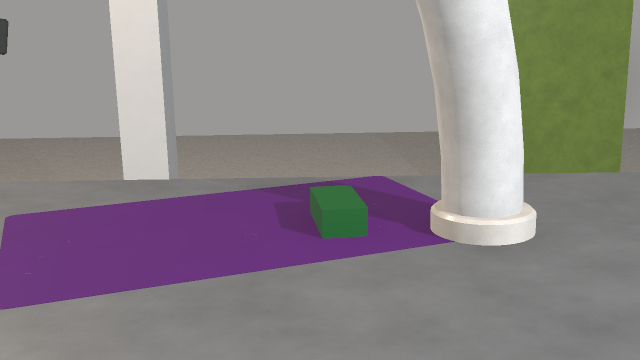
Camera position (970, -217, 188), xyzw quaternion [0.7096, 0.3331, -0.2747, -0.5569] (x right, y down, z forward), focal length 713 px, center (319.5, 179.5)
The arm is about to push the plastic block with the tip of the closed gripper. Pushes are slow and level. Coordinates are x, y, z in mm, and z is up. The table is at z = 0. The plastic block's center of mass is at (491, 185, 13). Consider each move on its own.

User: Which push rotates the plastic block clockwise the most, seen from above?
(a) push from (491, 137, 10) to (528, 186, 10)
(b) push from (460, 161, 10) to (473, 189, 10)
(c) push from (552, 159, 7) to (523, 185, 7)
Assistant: (b)
